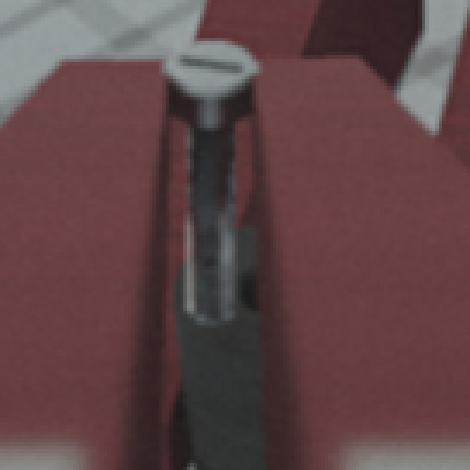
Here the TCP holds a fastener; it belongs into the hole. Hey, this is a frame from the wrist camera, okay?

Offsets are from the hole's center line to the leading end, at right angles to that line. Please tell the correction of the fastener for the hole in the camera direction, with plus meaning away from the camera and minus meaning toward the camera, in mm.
+2.9 mm
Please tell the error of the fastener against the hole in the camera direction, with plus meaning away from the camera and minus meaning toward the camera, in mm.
-2.9 mm
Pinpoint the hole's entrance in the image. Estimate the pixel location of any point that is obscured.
[268, 288]
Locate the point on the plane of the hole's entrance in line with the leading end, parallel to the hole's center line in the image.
[214, 325]
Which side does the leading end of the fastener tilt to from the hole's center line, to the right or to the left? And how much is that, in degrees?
5 deg left
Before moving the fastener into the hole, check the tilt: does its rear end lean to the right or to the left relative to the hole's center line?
right
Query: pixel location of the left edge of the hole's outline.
[238, 291]
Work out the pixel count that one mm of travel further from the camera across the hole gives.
10.8
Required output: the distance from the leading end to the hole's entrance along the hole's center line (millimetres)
1.3
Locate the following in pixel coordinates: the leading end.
[212, 310]
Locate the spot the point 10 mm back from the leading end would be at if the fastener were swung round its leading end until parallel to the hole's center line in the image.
[198, 188]
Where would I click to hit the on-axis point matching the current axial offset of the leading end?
[267, 272]
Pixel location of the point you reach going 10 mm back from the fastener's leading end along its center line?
[211, 181]
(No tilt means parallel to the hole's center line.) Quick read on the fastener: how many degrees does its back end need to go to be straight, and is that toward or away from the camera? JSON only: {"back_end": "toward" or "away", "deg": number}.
{"back_end": "toward", "deg": 4}
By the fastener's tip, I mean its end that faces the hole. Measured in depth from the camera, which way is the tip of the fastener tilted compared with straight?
Toward the camera
